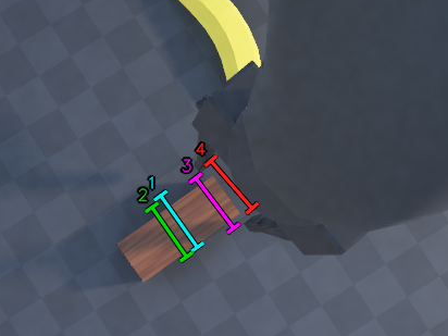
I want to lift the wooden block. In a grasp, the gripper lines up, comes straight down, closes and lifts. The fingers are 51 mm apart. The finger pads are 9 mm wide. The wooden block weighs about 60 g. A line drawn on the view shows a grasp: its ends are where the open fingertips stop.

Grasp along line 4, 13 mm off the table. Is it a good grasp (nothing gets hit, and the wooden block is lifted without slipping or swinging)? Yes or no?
No
